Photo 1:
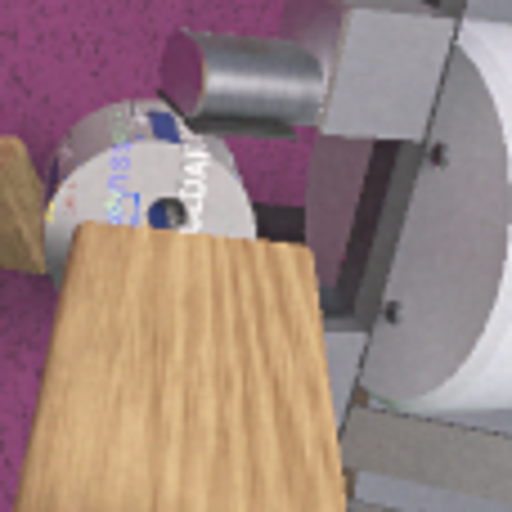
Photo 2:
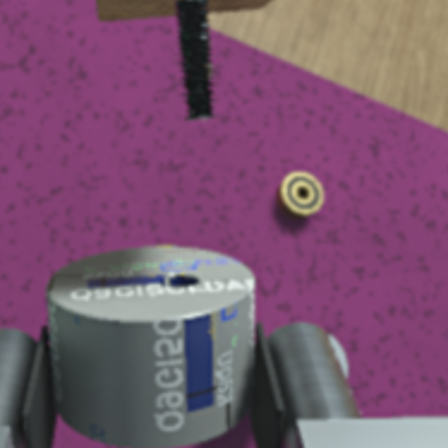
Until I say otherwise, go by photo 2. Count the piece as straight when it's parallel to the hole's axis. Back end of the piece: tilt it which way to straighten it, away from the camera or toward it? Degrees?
Toward the camera, 7°

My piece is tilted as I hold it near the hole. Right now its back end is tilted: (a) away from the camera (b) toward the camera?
a

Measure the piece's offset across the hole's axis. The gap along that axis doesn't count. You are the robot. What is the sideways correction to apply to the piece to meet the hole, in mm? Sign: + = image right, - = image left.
-4.4 mm

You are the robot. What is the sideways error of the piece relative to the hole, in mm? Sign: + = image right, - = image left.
+4.4 mm

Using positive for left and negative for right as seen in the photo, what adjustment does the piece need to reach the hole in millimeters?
+4.4 mm

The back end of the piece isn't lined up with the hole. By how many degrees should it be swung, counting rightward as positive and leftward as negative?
+3°

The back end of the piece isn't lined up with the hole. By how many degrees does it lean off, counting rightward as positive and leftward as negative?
-3°
